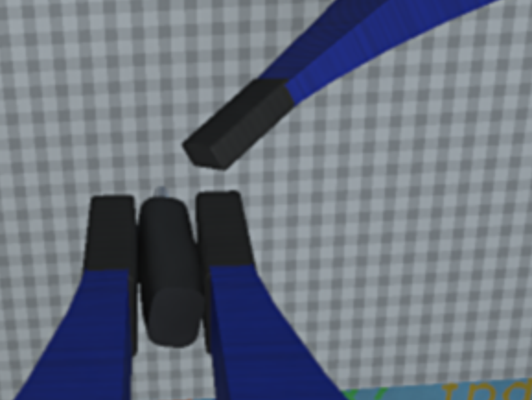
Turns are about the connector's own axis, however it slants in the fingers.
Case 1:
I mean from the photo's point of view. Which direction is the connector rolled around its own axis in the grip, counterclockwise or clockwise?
clockwise

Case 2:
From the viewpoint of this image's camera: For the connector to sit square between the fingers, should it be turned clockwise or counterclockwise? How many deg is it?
counterclockwise, 11°

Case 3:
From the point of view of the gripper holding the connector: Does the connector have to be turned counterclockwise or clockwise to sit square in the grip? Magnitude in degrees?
counterclockwise, 11°

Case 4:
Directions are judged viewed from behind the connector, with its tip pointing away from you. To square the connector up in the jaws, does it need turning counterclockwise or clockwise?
counterclockwise
